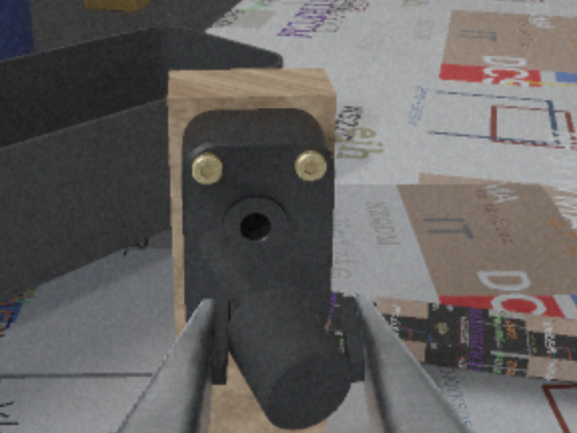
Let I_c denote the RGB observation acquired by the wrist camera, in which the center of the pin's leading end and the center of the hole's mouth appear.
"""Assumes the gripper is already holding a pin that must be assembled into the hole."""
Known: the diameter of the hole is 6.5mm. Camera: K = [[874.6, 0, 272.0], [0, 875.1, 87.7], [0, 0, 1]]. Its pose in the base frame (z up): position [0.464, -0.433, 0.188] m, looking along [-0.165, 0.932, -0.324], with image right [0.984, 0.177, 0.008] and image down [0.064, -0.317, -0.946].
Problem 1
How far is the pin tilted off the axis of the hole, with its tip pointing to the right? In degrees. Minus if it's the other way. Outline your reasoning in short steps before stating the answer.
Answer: Tip at [210, 238]
30 mm back along its center line: [269, 329]
If it were straight, that would be at [213, 325]
The difference has a component of 55.2 px to the right
At about 5.86 px/mm, that's 55.2 / 5.86 = 9.4 mm
Its tail end leans asin(9.4 / 30) = 18° that way, so its tip points to the left
Answer: -18

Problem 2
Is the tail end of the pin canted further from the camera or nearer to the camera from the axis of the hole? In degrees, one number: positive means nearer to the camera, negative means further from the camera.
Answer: -7

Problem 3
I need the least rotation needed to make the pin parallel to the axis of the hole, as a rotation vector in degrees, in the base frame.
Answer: [-5, -1, -19]

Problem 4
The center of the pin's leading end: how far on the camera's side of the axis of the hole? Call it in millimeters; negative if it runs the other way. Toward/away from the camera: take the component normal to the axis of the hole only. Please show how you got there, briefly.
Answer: Tip at [210, 238], hole at [255, 227]
Gap along the axis ≈ 8.4 mm
Pushed straight in, it lands at [209, 219]
Its miss has a component of 13.3 px nearer to the camera
Scale that way ≈ 4.23 px/mm
Offset = 13.3 / 4.23 = 3.1 mm
Answer: 3.1

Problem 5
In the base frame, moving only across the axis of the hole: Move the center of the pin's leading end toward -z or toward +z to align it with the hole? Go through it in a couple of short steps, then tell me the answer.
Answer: Move to the right ≈ 9.6 mm, along [0.96, 0.26, 0.08]
Move further from the camera ≈ 3.1 mm, along [0.08, 0.02, -1.00]
z: 9.6 × 0.08 + 3.1 × -1.0 = -2.3 mm
Answer: -z

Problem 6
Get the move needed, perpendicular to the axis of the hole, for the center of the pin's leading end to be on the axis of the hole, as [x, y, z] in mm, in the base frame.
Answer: [9.5, 2.6, -2.4]

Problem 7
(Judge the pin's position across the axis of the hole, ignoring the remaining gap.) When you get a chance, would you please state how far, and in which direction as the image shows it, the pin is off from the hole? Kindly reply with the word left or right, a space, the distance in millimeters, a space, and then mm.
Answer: left 9.6 mm

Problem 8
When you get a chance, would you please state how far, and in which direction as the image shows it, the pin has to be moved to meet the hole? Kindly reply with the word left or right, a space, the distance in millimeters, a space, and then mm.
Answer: right 9.6 mm

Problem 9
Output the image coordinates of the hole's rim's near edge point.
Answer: [254, 214]

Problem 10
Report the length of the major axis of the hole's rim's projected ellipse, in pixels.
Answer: 30 px

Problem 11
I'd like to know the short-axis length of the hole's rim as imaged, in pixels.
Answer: 27 px

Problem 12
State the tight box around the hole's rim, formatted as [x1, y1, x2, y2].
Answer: [240, 214, 270, 241]

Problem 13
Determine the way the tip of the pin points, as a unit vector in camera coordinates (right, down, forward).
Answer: [-0.40, -0.38, 0.83]

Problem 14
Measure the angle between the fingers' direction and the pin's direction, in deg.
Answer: 24 degrees
